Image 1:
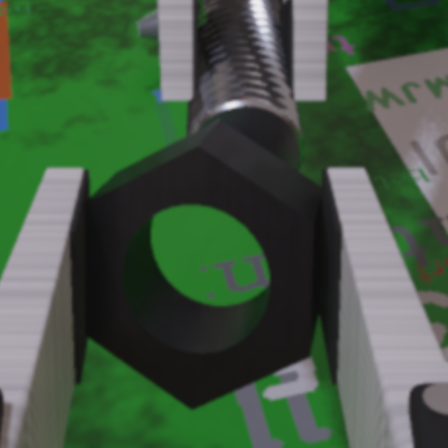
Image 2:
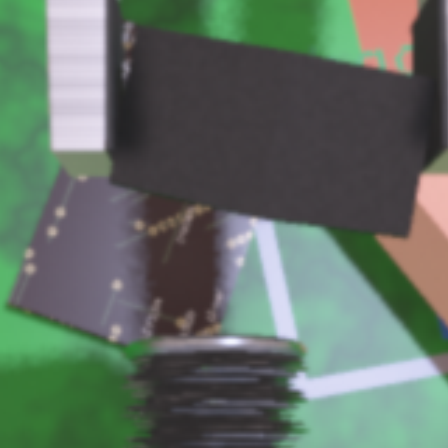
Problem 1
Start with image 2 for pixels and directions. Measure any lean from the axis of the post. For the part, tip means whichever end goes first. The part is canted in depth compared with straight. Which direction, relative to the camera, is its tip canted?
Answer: Away from the camera

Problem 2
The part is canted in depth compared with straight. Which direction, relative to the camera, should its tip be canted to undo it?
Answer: Toward the camera

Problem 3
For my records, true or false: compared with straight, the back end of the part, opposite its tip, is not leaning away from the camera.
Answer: True

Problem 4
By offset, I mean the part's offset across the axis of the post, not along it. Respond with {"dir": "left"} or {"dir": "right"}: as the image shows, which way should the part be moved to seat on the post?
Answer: {"dir": "left"}

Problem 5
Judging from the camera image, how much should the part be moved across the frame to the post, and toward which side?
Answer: 4.8 mm toward the left

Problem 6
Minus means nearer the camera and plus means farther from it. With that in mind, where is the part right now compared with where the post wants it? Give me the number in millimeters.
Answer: +5.3 mm

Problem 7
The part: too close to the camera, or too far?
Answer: Too far

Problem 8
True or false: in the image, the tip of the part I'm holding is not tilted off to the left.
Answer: False

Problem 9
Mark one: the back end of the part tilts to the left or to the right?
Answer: right

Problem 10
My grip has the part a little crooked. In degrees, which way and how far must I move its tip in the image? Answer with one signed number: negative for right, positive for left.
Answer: -11°
